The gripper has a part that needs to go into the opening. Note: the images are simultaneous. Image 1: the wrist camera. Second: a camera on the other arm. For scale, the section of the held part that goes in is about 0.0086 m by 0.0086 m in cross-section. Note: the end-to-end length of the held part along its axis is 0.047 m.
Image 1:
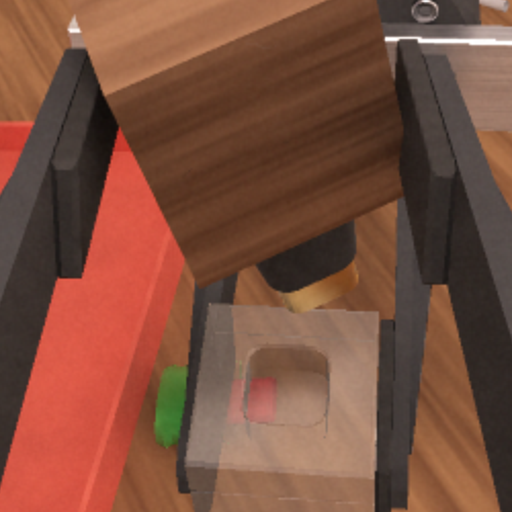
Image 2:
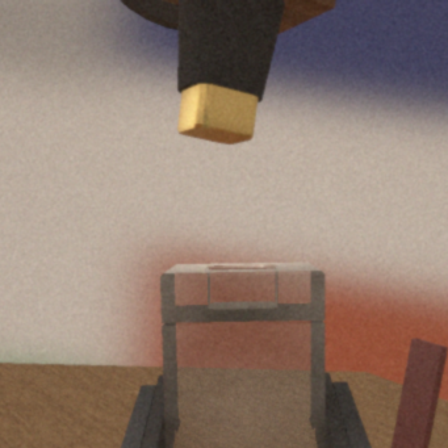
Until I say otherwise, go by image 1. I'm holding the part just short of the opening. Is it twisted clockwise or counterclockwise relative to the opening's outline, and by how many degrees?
Counterclockwise, 26 degrees.
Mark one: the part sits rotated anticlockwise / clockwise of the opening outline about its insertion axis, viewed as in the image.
anticlockwise
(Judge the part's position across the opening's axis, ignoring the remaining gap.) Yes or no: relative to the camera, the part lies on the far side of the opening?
Yes
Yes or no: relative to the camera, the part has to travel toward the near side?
Yes
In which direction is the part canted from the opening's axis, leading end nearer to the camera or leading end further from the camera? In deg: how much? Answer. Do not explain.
3 deg further
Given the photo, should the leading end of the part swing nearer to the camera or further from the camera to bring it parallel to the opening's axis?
nearer
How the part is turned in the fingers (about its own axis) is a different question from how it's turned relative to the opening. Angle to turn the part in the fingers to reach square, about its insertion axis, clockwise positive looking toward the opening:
+21°
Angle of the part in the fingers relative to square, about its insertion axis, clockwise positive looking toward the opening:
-21°
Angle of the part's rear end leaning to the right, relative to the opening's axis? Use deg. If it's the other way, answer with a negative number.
-9
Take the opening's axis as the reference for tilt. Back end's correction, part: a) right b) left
a
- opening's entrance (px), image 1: [286, 384]
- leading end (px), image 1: [312, 272]
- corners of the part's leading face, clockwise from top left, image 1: [265, 258], [332, 228], [361, 286], [292, 318]
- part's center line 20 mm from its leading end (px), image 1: [275, 167]
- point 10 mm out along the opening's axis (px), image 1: [282, 338]
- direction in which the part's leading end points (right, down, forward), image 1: [0.21, 0.67, 0.71]
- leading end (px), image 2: [214, 136]
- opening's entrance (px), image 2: [242, 267]
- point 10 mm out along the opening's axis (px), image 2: [241, 195]
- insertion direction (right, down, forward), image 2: [0.02, 0.99, 0.14]
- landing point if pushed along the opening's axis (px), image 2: [217, 269]
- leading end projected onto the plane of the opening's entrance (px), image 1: [317, 358]
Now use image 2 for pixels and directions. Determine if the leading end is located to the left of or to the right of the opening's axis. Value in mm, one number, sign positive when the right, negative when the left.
-3.5
